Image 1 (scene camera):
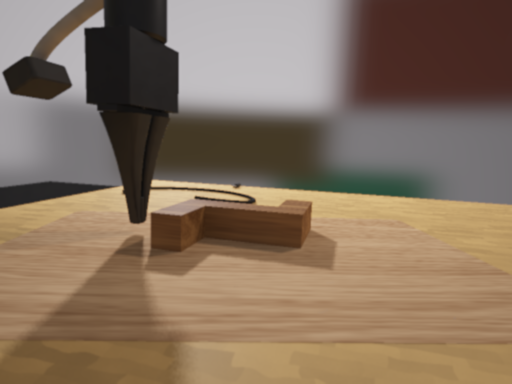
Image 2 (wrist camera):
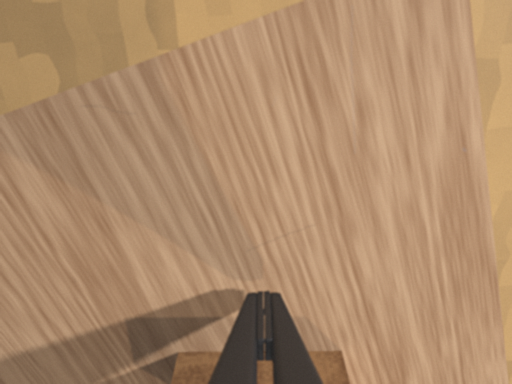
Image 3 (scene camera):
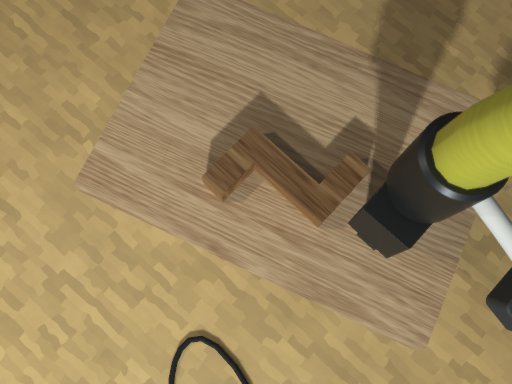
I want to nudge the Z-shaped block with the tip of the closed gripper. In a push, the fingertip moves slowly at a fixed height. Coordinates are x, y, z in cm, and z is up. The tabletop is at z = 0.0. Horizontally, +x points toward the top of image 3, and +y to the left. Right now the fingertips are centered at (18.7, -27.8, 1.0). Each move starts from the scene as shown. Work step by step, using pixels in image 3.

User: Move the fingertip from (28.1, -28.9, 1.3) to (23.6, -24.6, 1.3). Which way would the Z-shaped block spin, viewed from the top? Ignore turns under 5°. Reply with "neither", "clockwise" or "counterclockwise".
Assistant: Center of mass: (285, 177)
Path: (376, 139) to (338, 180)
Looking along the push, its line passes 4.3 cm left of the center of mass.
Pushing on the left turns it clockwise.
Answer: clockwise

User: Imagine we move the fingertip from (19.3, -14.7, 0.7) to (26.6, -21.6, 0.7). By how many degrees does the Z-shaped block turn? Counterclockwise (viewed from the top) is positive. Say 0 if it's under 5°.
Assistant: Center of mass: (285, 177)
Path: (244, 220) to (308, 154)
The line of the push goes through the center of mass.
That leaves almost no lever to turn it.
Answer: 0

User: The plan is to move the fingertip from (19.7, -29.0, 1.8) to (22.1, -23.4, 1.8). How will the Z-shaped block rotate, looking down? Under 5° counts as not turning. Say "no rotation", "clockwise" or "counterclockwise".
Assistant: Center of mass: (285, 177)
Path: (382, 215) to (328, 193)
The line of the push goes through the center of mass.
That leaves almost no lever to turn it.
Answer: no rotation

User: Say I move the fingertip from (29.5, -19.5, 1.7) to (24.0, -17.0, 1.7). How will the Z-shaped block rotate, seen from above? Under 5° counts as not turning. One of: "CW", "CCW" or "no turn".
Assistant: Center of mass: (285, 177)
Path: (289, 126) to (267, 175)
Looking along the push, its line passes 1.8 cm right of the center of mass.
Pushing on the right turns it counterclockwise.
Answer: CCW

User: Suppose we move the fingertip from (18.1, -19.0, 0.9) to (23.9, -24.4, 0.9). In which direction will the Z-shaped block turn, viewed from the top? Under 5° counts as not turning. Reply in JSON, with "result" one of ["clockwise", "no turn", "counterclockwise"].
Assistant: Center of mass: (285, 177)
Path: (285, 232) to (335, 179)
Looking along the push, its line passes 3.9 cm right of the center of mass.
Pushing on the right turns it counterclockwise.
Answer: {"result": "counterclockwise"}

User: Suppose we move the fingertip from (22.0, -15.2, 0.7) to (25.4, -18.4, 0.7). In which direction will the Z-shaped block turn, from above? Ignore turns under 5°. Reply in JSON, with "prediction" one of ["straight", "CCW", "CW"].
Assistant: Center of mass: (285, 177)
Path: (249, 196) to (279, 165)
Looking along the push, its line passes 1.5 cm left of the center of mass.
Pushing on the left turns it clockwise.
Answer: {"prediction": "CW"}
